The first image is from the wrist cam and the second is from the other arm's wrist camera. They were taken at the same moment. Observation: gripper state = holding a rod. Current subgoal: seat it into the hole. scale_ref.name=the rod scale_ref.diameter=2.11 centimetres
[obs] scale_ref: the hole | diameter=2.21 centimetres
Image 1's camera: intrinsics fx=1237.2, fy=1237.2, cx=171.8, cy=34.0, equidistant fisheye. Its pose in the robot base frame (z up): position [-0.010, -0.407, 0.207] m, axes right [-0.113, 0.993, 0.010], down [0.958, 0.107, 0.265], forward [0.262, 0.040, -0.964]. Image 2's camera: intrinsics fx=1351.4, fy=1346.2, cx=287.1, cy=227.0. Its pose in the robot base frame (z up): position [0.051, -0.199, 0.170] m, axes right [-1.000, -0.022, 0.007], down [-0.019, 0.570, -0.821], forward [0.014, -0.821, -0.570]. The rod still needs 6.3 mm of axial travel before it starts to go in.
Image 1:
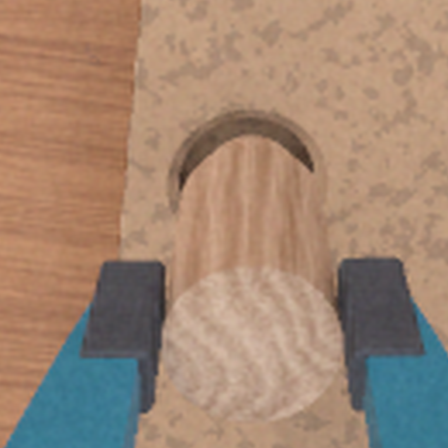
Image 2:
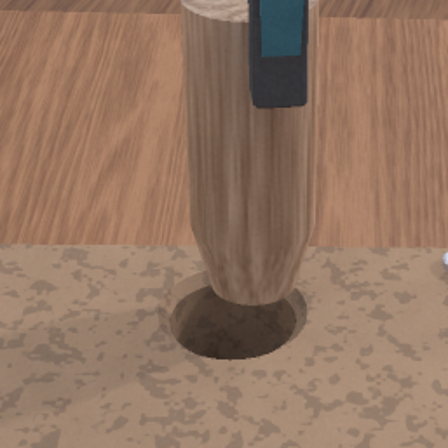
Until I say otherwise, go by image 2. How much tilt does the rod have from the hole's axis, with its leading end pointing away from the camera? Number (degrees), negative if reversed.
-4
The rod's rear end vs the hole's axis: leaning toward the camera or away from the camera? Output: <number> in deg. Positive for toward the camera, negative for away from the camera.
-4
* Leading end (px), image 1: (251, 179)
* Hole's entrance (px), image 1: (248, 186)
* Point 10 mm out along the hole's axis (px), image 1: (252, 210)
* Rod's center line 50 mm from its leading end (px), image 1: (251, 338)
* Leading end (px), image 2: (253, 281)
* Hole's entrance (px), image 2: (232, 311)
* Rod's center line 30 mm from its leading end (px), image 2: (251, 125)
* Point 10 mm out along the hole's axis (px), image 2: (231, 265)
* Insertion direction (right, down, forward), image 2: [-0.01, 0.82, 0.57]
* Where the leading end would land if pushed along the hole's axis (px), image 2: (253, 310)
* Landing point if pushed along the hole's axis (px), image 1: (248, 165)
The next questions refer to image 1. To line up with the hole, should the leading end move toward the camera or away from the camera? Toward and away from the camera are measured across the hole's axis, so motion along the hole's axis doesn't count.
Away
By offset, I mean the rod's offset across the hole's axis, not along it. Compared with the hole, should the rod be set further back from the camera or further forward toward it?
Further back
